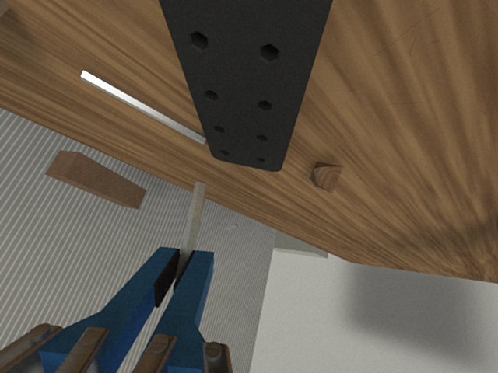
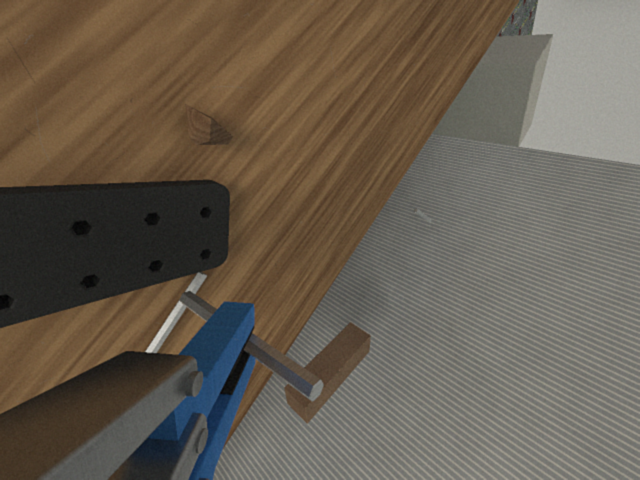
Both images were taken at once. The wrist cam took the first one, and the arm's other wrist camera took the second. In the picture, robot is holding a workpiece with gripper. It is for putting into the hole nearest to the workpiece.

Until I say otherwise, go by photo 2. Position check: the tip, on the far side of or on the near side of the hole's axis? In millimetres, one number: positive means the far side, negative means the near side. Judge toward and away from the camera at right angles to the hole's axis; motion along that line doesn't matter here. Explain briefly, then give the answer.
Photo 2: tip at (186, 297), hole at (156, 266)
Photo 1: tip at (201, 183), hole at (219, 130)
Let g be the gap along the axis, d the offset away from photo 2's camera, and s the offset to the right in photo 2
s ≈ -0.2 mm
In photo 2 it looks 19.4 mm out along the axis: 0.55 g + 0.83 d = 19.4
In photo 1 it looks 30.8 mm out along the axis: 0.85 g + 0.39 d + 0.34 s = 30.8
Solving: g = 36.8 mm, d = -1.0 mm
Answer: -1.0
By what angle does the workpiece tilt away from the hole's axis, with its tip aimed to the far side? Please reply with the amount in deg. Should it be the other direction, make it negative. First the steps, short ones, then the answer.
Tip at (186, 297)
50 mm back along its center line: (253, 345)
If it were straight, that would be at (248, 360)
The difference has a component of 6.0 px to the near side
At about 1.51 px/mm, that's 6.0 / 1.51 = 4.0 mm
Its rear end leans asin(4.0 / 50) = 5° that way, so its tip points to the far side
Answer: 5
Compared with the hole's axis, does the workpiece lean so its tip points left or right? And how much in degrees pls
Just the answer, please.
5° left
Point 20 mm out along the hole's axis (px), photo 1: (209, 157)
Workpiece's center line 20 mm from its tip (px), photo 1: (194, 218)
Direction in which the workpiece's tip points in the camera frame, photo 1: [0.11, -0.94, 0.33]
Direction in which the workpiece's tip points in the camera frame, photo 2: [-0.78, -0.23, 0.58]
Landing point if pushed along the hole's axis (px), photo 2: (155, 265)
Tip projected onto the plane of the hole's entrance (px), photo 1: (219, 129)
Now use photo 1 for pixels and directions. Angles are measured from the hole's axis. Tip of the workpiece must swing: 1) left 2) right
2
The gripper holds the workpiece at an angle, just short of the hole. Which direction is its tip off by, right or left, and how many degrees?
Left, 7 degrees
